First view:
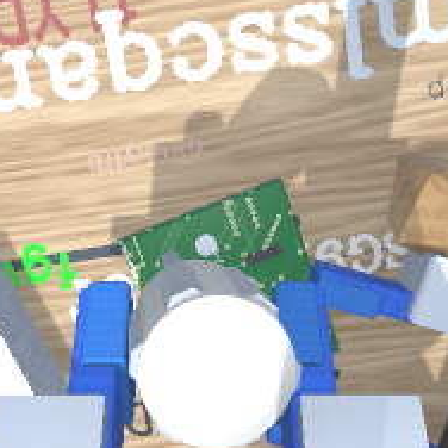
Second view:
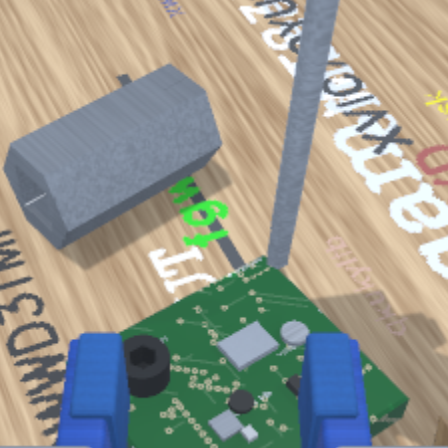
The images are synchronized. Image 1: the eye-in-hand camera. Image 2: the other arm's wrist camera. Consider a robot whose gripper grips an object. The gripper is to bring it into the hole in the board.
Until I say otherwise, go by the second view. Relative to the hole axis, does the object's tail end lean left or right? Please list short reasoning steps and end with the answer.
Tip at (276, 261)
50 mm back along its center line: (312, 59)
If it were straight, that would be at (303, 49)
The difference has a component of 8.6 px right
At about 6.15 px/mm, that's 8.6 / 6.15 = 1.4 mm
Its tail end leans asin(1.4 / 50) = 2° that way, so its tip points left
Answer: right
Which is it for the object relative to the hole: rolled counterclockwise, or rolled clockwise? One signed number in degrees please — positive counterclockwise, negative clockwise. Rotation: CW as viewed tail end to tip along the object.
-5
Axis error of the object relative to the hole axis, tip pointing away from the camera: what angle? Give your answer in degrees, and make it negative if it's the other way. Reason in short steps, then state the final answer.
If it were straight, the object would be seen about 43° from end-on
It's seen about 41° from end-on
Its tail end leans 43 - 41 = 2° closer to the camera, so its tip points farther from the camera
Answer: 2
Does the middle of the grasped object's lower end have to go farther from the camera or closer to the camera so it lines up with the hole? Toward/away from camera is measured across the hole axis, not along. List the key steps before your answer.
The second view: tip at (276, 261), hole at (142, 356)
The first view: tip at (170, 258), hole at (214, 365)
Let g be the gap along the axis, d the offset away from the second view's camera, and s the offset to the right in the second view
s ≈ 27.3 mm
In the second view it looks 17.9 mm out along the axis: 0.6 g + 0.8 d - 0.11 s = 17.9
In the first view it looks -6.3 mm across the axis (right is positive): -0.89 d + 0.46 s = -6.3
Solving: g = 6.6 mm, d = 21.2 mm
Answer: closer
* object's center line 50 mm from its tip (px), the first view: (183, 290)
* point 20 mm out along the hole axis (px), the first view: (218, 386)
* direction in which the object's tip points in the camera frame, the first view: [-0.09, -0.24, 0.97]
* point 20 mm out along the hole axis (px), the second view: (137, 291)
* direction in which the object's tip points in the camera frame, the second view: [-0.05, 0.51, 0.86]
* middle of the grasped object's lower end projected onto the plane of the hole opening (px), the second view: (274, 281)
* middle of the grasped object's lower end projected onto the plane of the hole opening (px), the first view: (170, 255)
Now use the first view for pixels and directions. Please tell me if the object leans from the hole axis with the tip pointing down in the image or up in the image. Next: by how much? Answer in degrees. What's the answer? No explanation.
down, 1°
